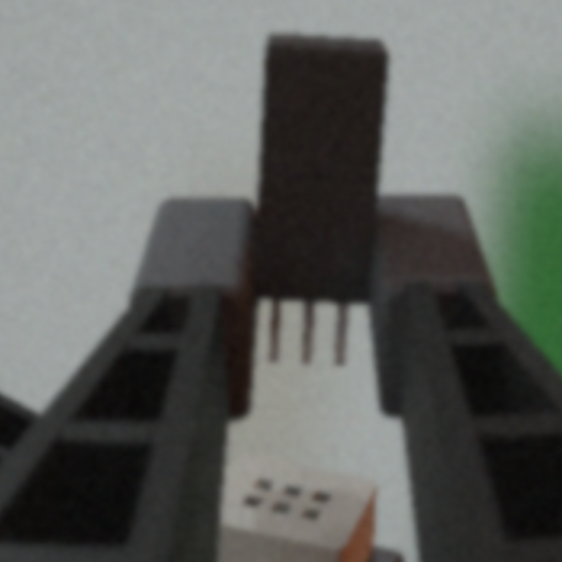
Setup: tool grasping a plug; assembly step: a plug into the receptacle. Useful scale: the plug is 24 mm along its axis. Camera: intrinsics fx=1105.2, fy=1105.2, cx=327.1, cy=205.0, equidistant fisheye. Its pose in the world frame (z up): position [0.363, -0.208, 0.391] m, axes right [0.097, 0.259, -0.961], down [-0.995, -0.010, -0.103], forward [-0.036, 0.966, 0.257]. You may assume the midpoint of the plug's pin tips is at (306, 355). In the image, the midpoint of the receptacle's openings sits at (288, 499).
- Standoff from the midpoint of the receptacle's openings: 12.6 mm
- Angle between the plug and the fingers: 95°
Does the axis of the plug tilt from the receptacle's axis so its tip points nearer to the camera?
Yes
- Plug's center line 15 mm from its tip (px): (318, 169)
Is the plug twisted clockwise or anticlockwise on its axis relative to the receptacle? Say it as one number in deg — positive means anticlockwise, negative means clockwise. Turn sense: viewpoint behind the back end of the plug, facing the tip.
20
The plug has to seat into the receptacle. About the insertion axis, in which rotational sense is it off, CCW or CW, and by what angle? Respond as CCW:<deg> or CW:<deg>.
CCW:20
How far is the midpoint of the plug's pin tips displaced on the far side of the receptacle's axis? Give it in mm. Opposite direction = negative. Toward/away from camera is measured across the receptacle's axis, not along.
1.6
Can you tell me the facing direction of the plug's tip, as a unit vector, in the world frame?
[-0.97, 0.26, 0.04]
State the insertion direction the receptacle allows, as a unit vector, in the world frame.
[-0.94, 0.33, 0.00]
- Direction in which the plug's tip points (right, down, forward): [-0.06, 0.95, 0.29]
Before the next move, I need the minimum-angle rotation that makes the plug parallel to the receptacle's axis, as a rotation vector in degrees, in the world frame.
[-1, -2, -4]
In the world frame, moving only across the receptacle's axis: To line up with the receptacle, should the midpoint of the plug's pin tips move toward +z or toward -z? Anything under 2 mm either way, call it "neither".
neither
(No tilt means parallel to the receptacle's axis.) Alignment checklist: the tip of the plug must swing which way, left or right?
right
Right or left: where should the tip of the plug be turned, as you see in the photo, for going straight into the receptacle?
right
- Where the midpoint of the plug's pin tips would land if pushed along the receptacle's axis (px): (306, 488)
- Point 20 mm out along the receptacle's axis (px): (285, 277)
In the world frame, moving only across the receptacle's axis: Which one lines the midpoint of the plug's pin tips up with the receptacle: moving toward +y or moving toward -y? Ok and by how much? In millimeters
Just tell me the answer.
-y, 1.8 mm
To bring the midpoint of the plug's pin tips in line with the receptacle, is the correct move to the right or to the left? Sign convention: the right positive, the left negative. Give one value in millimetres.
-1.5
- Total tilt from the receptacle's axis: 5°
